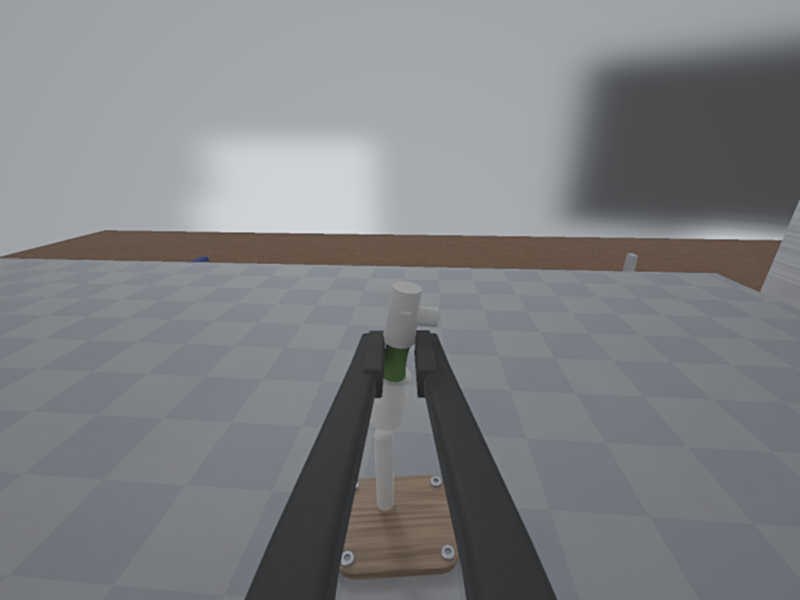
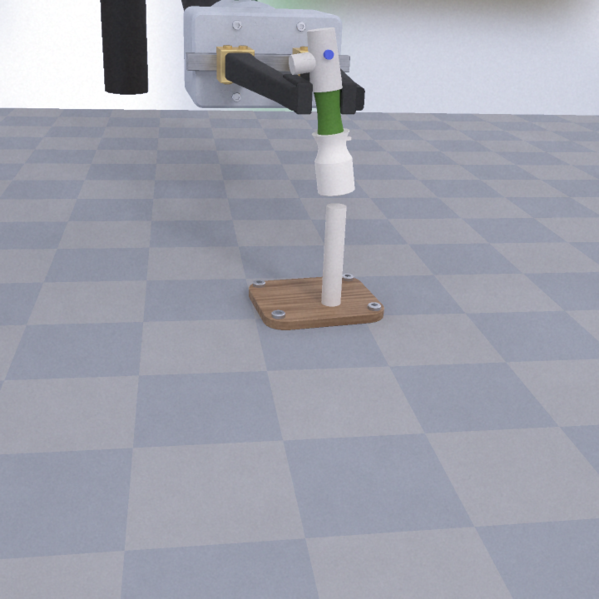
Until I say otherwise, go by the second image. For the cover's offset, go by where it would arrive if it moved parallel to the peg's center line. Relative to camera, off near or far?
Near

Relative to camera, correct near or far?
Far

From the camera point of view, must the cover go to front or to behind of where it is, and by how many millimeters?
To behind, 2.3 mm

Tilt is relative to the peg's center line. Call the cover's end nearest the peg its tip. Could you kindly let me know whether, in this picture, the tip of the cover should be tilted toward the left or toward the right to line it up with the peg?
The tip should be tilted toward the left.

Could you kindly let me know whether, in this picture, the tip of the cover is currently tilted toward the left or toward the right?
The tip is tilted toward the right.
